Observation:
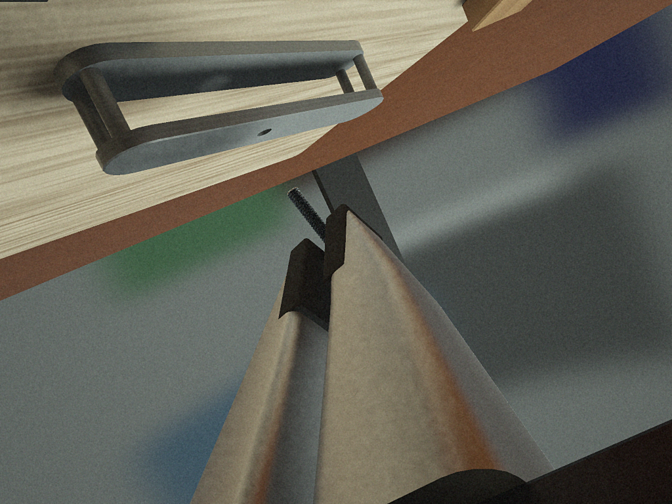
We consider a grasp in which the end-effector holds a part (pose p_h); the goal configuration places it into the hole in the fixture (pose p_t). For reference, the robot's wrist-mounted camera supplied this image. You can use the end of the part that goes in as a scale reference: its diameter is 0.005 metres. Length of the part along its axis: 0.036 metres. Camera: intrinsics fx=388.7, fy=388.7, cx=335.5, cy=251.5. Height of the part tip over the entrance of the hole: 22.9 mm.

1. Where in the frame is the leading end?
[292, 191]

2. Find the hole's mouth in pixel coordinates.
[264, 132]

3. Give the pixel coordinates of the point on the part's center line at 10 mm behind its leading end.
[308, 212]

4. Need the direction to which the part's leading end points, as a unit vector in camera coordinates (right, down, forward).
[-0.61, -0.78, 0.14]

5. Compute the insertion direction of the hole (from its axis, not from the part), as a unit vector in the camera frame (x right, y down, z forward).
[-0.42, -0.90, -0.11]

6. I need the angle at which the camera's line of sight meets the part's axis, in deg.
71

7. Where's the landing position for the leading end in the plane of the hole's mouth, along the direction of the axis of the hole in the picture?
[264, 132]

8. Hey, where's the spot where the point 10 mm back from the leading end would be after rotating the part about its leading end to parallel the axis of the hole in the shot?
[303, 216]

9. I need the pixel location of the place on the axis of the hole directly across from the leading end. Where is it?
[292, 191]

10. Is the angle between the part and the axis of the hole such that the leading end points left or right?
left

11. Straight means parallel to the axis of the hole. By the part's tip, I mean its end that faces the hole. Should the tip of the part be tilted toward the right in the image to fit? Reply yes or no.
yes

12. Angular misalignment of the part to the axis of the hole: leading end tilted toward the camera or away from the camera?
away

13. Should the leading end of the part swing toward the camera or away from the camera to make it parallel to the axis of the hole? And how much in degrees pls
15° toward

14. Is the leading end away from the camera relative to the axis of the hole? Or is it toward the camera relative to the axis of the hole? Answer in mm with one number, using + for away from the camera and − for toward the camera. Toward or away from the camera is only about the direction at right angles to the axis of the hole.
0
